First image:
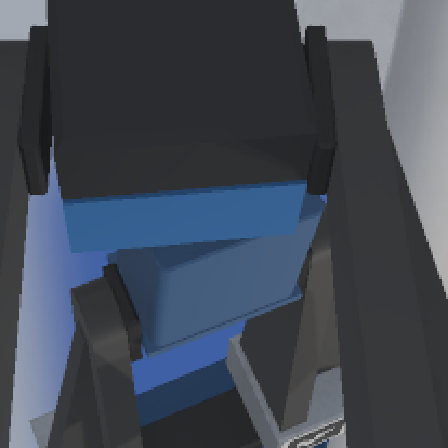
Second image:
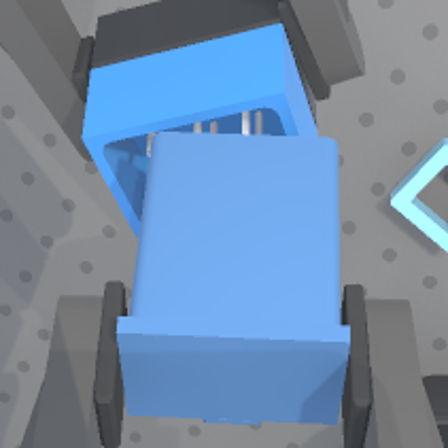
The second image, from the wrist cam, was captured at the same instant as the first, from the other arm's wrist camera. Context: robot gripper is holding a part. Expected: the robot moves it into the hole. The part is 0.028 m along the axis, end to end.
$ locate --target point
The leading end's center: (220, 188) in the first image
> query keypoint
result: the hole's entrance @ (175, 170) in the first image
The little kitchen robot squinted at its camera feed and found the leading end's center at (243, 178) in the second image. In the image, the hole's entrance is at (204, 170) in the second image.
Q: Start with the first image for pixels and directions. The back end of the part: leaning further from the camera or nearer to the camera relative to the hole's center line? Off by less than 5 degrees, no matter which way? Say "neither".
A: neither

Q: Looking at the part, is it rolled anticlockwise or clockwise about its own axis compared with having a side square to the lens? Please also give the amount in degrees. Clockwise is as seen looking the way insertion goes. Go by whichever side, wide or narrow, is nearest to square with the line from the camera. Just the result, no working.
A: Clockwise, 34 degrees

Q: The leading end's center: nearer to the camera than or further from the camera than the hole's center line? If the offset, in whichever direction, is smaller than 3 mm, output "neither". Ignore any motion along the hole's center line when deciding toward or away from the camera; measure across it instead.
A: neither

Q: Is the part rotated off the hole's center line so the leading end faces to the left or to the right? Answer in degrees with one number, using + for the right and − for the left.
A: +2

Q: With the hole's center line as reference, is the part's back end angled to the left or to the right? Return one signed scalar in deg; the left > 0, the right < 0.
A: +2

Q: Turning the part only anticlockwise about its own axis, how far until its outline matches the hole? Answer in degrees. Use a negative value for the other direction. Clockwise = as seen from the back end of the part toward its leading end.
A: +17

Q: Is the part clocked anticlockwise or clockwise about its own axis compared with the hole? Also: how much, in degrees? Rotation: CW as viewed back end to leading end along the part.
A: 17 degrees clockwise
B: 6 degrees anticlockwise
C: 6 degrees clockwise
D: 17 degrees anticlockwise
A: A

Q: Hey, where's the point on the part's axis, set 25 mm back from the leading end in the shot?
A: (205, 269)

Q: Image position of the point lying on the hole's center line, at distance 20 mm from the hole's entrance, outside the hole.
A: (174, 240)

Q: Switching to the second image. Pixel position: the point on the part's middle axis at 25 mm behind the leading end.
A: (234, 353)

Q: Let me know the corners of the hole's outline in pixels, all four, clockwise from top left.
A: (97, 144), (275, 104), (307, 194), (142, 228)

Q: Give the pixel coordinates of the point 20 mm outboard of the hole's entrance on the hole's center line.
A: (200, 299)

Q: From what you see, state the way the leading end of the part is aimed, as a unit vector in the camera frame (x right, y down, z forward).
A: [0.06, -0.80, 0.60]

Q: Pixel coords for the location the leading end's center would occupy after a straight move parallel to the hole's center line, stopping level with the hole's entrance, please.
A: (243, 155)

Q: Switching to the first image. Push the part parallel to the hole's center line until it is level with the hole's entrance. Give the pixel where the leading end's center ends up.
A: (222, 173)

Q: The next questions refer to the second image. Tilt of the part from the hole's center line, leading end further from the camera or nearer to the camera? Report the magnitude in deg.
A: Nearer, 1 degree

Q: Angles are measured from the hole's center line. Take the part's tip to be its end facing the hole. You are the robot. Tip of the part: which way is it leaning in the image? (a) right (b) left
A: a
